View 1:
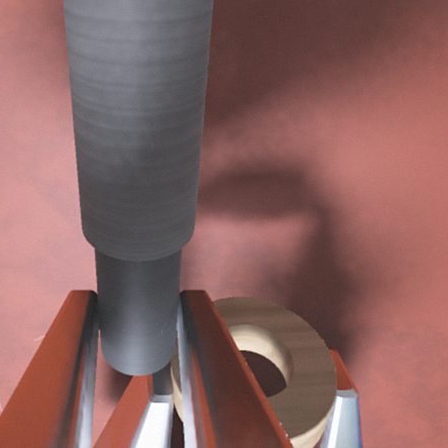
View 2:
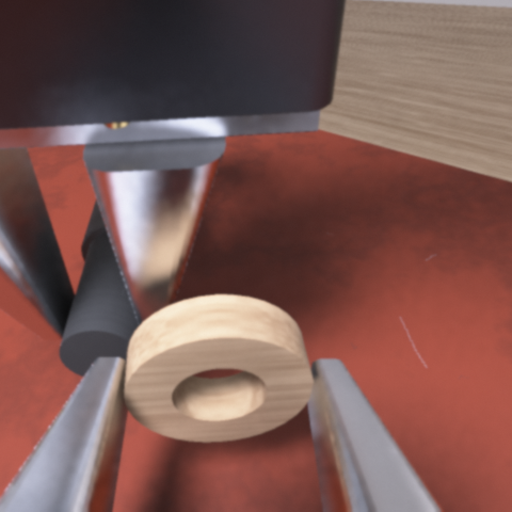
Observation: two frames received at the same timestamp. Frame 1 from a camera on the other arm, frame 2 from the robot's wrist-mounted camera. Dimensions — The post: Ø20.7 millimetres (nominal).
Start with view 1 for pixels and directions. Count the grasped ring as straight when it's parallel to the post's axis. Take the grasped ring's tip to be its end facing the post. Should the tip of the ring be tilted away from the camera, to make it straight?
Yes
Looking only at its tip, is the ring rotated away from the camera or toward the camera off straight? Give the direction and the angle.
Toward the camera, 3°
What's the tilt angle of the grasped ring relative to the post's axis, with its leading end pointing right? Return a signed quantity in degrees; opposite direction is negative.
-2
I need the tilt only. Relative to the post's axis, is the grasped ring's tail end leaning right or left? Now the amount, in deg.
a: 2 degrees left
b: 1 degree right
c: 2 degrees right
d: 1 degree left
c
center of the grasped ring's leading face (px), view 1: (251, 358)
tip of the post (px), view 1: (138, 341)
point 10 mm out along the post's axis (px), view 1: (138, 365)
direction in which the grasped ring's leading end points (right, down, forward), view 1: [-0.05, -0.83, -0.56]
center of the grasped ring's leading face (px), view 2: (216, 353)
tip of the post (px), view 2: (99, 356)
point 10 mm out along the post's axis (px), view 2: (92, 390)
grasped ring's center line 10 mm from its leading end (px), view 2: (219, 388)
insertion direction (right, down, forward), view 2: [-0.02, -0.61, 0.79]
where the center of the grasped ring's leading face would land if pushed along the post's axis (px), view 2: (215, 343)
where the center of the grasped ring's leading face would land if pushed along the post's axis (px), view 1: (252, 351)
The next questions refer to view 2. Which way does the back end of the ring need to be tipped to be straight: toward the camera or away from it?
The back end needs to be tipped toward the camera.
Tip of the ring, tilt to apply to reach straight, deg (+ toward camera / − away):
-2°
